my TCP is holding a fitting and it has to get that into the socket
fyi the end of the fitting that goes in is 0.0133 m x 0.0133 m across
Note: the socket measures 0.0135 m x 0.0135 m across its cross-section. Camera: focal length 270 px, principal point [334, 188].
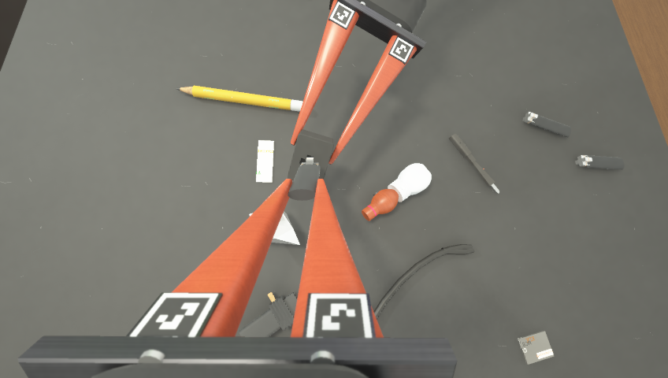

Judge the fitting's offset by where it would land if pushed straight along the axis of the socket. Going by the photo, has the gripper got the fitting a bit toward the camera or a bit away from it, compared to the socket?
A bit toward the camera, 1.9 mm.

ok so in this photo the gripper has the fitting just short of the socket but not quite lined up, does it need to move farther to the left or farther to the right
farther to the left

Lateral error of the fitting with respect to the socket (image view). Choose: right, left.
Right

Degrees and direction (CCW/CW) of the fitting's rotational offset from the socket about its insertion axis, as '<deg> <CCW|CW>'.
17 CCW

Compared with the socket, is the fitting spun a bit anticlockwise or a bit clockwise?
anticlockwise

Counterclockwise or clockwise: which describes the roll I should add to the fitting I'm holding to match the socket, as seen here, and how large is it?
Clockwise, 17°.
